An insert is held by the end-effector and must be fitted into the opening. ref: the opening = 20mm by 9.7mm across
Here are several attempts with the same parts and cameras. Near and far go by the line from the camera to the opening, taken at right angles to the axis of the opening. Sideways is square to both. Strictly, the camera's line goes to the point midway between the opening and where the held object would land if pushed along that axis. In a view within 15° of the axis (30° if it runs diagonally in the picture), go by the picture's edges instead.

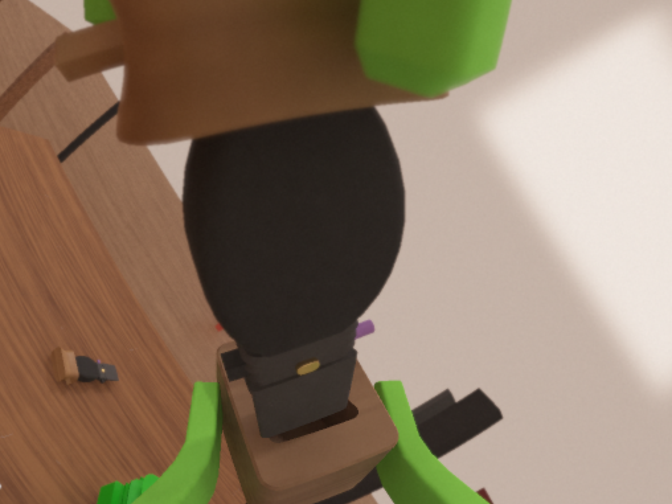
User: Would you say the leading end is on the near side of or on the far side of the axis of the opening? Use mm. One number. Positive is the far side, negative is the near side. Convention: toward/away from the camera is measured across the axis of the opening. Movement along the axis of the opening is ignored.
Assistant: -2.2
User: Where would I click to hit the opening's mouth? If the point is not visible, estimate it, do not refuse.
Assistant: [309, 410]
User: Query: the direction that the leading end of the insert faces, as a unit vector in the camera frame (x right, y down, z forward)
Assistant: [0.10, 0.73, 0.68]

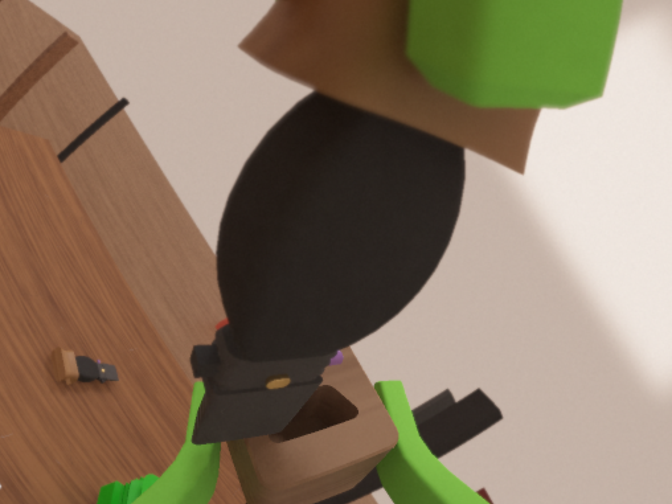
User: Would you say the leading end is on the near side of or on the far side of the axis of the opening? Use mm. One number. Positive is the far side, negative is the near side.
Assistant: -8.5
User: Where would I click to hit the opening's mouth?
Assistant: [309, 410]
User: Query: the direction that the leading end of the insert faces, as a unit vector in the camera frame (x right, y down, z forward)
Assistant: [-0.29, 0.72, 0.63]

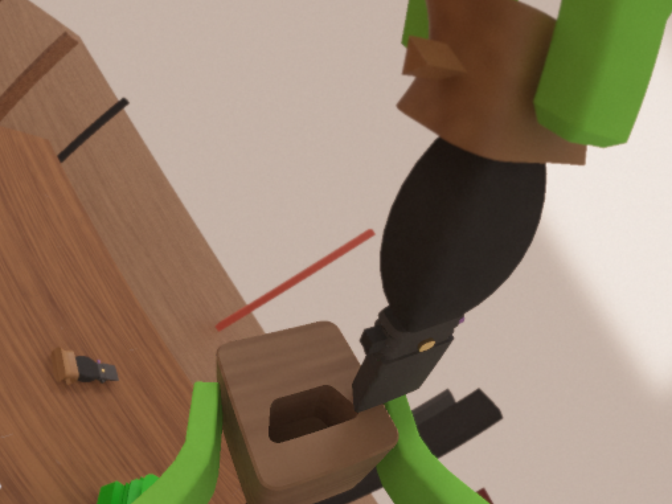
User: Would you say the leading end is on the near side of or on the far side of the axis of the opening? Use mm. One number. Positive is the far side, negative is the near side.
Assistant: 13.3
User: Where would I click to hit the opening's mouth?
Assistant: [309, 410]
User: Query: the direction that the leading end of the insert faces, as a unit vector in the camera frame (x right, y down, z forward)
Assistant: [-0.06, 0.73, 0.68]

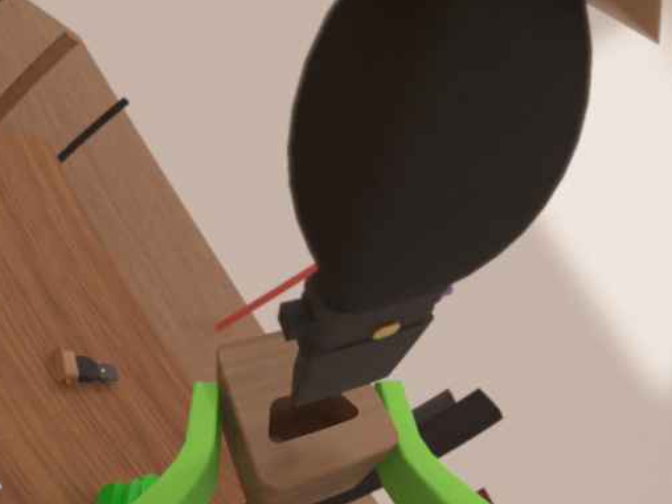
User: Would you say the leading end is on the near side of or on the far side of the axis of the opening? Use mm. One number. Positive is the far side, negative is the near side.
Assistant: -1.8
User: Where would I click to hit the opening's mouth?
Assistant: [309, 410]
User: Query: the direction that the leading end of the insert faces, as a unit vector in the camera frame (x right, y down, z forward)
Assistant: [-0.04, 0.61, 0.79]

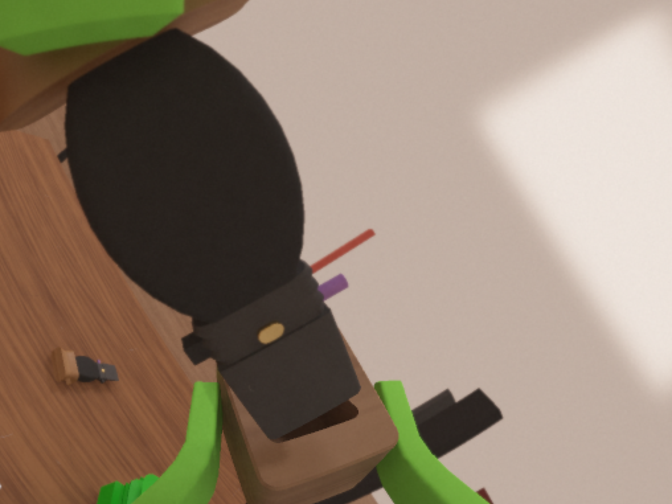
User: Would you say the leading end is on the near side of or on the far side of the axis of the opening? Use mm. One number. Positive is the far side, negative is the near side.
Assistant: -5.1
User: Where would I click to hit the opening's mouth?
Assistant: [309, 410]
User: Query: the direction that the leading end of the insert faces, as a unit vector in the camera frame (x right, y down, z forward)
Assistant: [0.41, 0.78, 0.47]

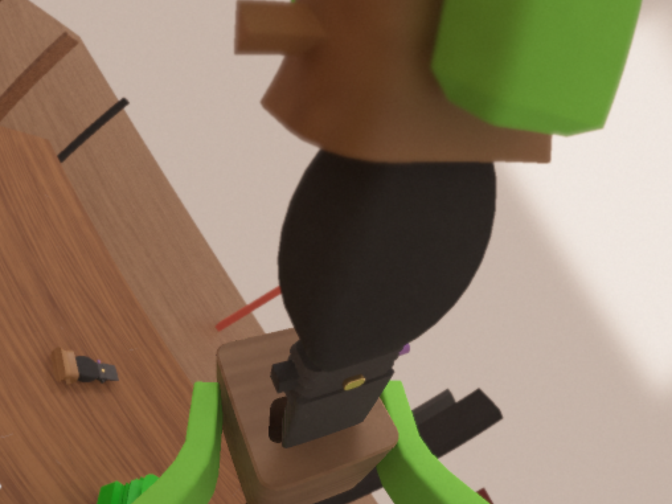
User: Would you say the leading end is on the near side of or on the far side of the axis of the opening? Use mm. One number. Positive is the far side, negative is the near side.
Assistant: -2.3
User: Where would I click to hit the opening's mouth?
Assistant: [309, 410]
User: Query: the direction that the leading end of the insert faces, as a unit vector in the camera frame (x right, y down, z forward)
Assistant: [-0.06, 0.73, 0.68]
